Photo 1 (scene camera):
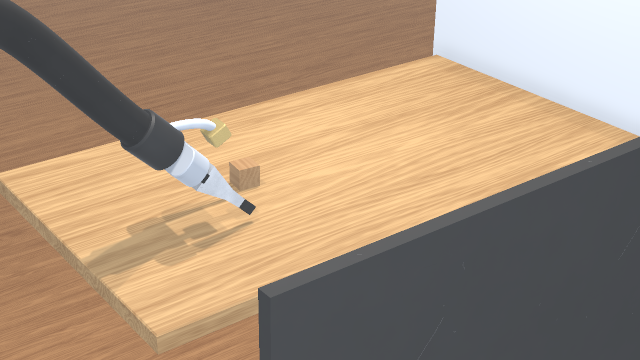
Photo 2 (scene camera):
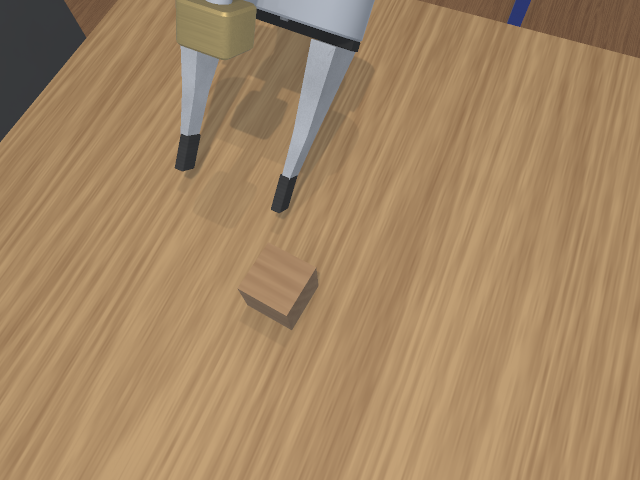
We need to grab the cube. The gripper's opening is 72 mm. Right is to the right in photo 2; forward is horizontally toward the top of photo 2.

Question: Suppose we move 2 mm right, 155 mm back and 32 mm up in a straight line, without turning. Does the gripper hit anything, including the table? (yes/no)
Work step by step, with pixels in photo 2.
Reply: Path of the gripper's tip: [230, 188] to [200, 412]
Height above the table: 18 mm to 49 mm
After 31 mm, a finger hits the cube at [269, 246].
Answer: yes
